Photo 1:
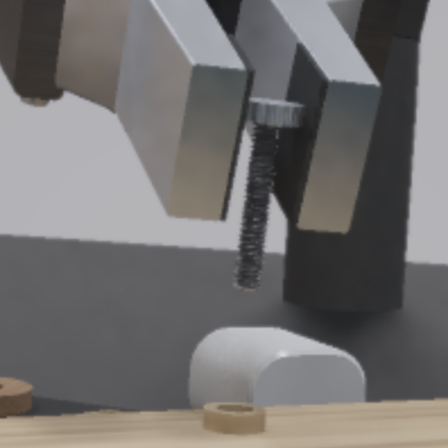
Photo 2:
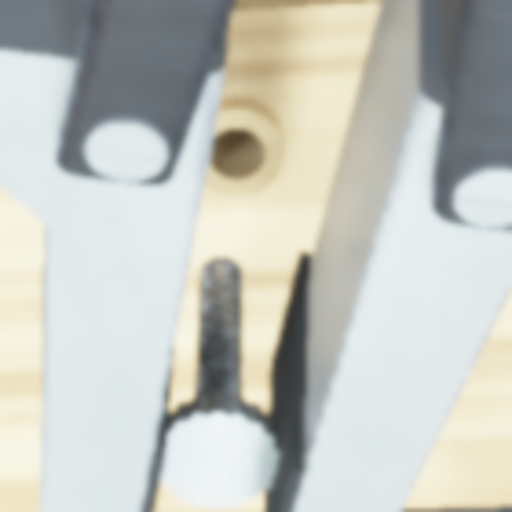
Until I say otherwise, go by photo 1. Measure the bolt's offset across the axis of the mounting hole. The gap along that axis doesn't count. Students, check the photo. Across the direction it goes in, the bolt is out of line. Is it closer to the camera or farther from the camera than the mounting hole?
Closer
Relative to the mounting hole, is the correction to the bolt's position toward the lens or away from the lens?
Away from the lens
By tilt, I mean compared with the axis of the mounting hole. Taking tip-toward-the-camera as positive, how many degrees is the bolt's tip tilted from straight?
-4 degrees
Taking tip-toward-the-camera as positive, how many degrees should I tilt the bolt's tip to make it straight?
4 degrees
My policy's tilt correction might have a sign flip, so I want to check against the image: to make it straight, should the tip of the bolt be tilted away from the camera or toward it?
The tip should be tilted toward the camera.
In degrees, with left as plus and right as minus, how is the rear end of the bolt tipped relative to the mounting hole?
-4°
